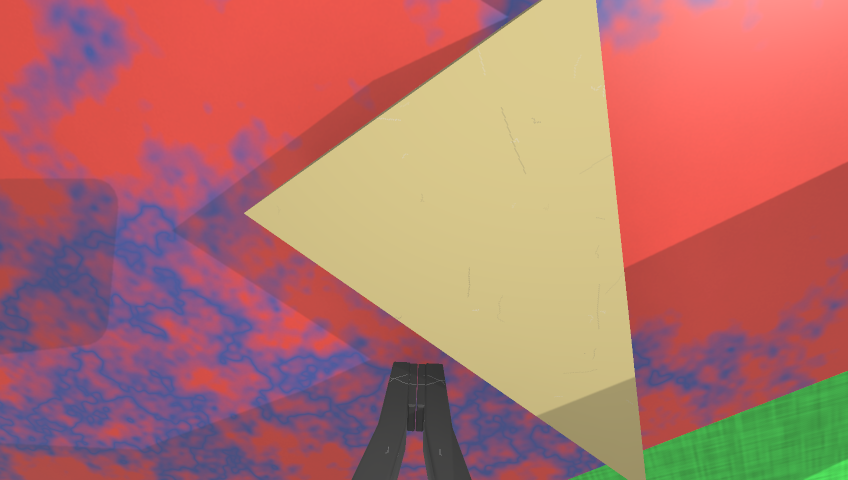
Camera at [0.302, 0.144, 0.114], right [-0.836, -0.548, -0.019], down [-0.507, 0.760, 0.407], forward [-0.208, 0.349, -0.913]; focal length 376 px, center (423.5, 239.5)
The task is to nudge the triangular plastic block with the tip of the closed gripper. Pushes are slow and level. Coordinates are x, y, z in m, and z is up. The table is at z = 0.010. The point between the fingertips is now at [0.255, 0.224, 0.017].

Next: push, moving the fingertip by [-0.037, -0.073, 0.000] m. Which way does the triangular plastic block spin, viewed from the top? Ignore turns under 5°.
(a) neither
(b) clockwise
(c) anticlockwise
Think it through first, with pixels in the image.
The push goes from [417, 375] to [662, 271].
In the image, it goes mostly right.
The center of mass is at [493, 240]. Projected to the push's height, it's at [487, 222].
The push's line passes below the center of mass.
Pushing right, below the center of mass, turns it counterclockwise.
Answer: c
